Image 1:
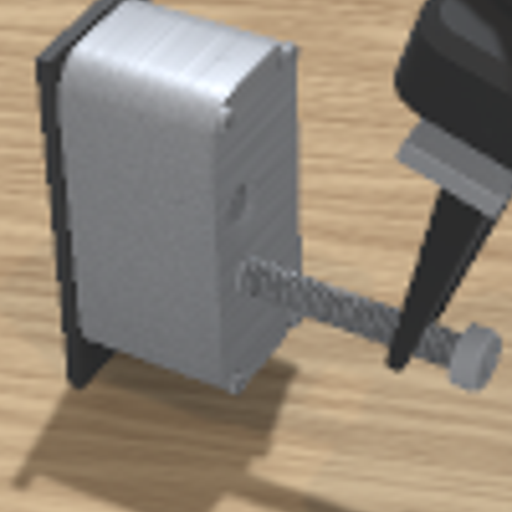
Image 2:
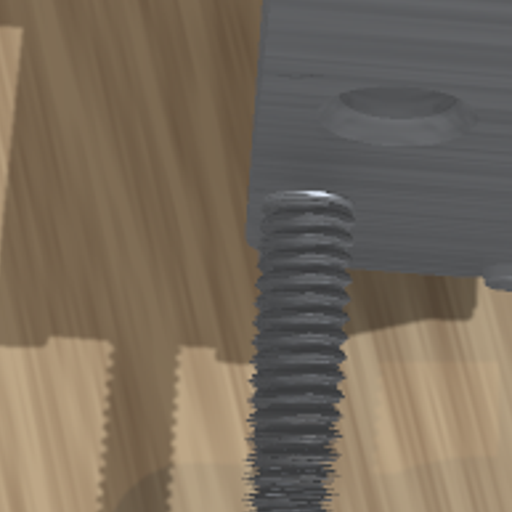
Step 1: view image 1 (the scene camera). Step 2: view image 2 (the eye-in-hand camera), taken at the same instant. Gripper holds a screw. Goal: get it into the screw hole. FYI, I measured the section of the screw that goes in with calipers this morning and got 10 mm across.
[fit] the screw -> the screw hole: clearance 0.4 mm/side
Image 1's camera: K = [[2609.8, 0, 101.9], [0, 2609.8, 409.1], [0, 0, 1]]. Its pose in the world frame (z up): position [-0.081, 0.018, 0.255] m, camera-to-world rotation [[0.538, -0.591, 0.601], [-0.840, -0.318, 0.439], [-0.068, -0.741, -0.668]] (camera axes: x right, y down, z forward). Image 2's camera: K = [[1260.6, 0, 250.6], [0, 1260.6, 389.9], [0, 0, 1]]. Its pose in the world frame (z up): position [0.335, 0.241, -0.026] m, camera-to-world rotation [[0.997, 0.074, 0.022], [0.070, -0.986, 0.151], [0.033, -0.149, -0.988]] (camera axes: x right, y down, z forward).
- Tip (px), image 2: [309, 201]
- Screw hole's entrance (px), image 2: [396, 118]
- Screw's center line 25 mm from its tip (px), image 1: [334, 306]
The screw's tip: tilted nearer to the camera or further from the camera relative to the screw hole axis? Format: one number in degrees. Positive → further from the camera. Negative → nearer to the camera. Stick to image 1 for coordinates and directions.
-1
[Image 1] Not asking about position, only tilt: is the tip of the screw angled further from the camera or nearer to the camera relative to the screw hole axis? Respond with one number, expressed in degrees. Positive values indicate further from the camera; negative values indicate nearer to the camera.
-1
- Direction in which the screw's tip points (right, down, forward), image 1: [-0.84, -0.34, 0.42]
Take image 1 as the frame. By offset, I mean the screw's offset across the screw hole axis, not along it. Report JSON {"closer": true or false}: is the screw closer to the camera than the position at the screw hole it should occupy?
{"closer": false}
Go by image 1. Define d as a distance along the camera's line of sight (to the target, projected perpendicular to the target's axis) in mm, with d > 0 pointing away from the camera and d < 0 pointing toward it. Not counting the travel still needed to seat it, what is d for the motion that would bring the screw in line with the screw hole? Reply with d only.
-4.5
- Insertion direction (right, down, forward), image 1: [-0.84, -0.32, 0.44]
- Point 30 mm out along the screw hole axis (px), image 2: [379, 442]
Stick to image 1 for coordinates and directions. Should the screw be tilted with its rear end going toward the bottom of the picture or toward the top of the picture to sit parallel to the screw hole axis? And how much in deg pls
1 degree up
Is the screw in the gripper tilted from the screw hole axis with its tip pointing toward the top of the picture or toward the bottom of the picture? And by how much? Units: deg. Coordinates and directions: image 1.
1 degree up
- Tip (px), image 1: [244, 273]
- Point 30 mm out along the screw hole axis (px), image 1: [350, 244]
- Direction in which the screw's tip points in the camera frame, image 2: [0.07, -0.99, 0.12]
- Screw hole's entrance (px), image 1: [242, 208]
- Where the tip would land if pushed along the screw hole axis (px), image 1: [230, 268]
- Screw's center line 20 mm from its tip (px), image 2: [296, 395]
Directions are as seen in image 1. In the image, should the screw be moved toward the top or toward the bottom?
Top
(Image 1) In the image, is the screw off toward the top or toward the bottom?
Bottom
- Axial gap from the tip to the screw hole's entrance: 4.2 mm
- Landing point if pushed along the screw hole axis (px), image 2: [311, 161]
